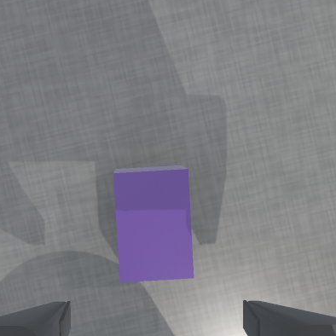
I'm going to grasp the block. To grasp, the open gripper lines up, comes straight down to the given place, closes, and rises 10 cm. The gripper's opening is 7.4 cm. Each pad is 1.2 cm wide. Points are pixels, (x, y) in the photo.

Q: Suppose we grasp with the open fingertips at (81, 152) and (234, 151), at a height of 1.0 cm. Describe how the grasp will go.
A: A finger catches its edge, and pushes it aside.
